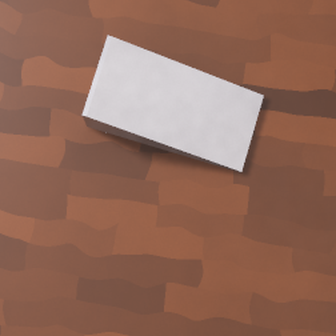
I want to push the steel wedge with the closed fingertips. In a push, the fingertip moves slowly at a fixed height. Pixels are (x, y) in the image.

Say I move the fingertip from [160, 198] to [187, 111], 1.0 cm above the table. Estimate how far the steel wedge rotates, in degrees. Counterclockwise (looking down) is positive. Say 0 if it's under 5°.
34

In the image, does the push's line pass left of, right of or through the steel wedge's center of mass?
Right of it

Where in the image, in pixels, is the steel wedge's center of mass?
[154, 101]

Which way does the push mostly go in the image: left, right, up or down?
up
